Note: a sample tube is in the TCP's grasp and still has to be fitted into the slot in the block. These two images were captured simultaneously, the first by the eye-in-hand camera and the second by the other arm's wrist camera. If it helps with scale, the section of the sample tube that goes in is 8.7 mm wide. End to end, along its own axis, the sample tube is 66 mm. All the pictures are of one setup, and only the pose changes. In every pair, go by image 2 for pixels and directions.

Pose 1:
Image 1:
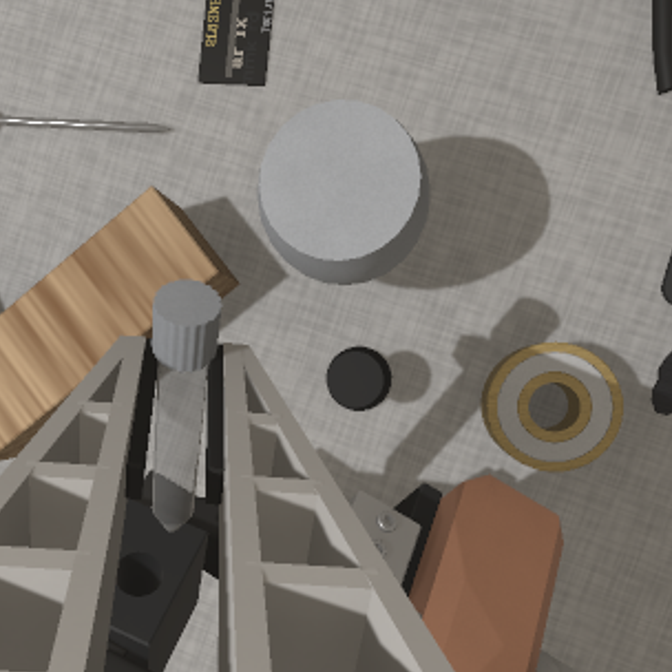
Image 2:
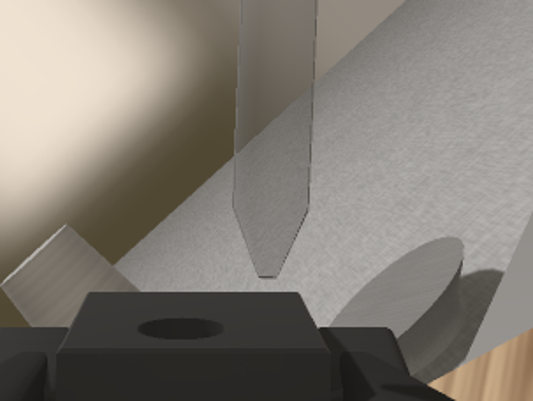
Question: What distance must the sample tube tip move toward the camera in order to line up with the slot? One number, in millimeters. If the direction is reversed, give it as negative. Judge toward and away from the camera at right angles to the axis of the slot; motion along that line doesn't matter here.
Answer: -2

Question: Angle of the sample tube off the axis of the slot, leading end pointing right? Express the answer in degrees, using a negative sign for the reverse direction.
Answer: -2

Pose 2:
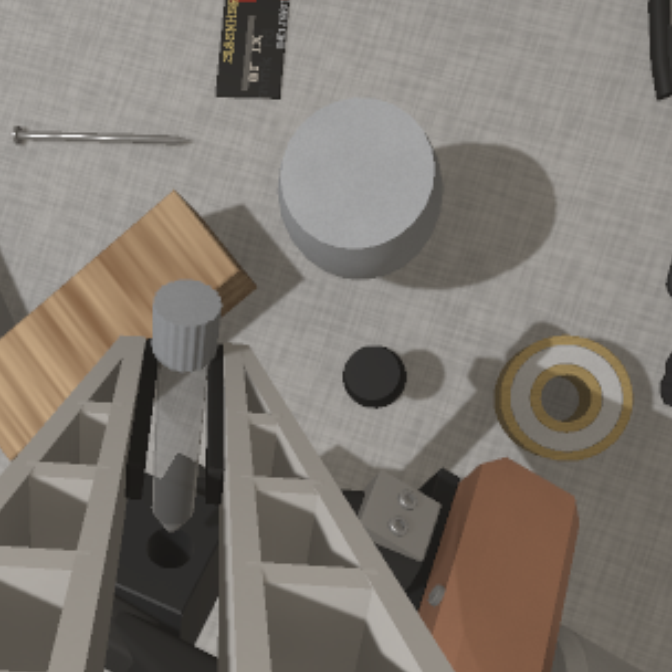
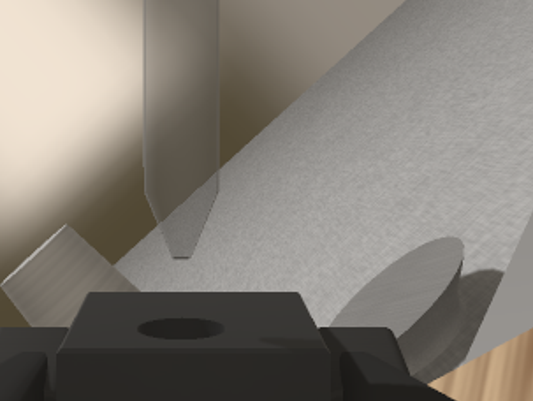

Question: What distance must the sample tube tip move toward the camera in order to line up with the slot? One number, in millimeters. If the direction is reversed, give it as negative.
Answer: 0

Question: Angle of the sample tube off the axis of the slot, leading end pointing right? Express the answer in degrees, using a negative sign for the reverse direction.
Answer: 0
